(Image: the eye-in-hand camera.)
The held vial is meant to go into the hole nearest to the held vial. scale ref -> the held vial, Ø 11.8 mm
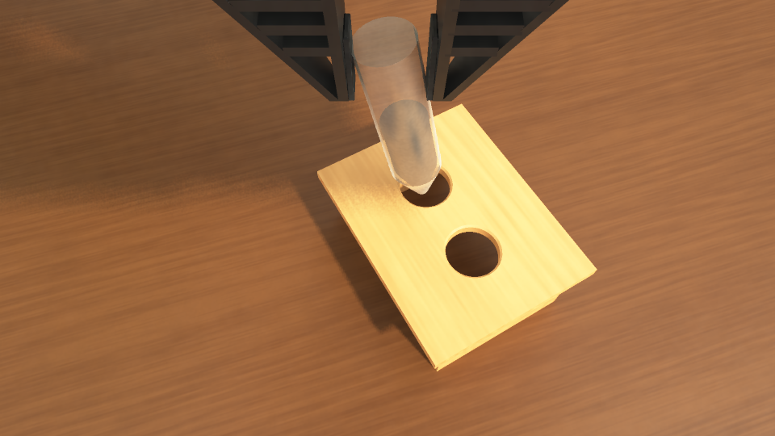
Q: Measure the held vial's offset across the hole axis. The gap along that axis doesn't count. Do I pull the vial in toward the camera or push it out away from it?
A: Push it out away from the camera, 1.8 mm.

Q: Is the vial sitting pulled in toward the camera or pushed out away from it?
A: Pulled in toward the camera, 1.8 mm.

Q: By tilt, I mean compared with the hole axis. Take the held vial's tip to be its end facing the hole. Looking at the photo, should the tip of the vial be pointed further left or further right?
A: It should be pointed further left.

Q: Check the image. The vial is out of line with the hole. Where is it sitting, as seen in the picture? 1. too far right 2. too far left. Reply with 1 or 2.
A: 2

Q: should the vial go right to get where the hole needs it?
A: yes

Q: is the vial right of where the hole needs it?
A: no
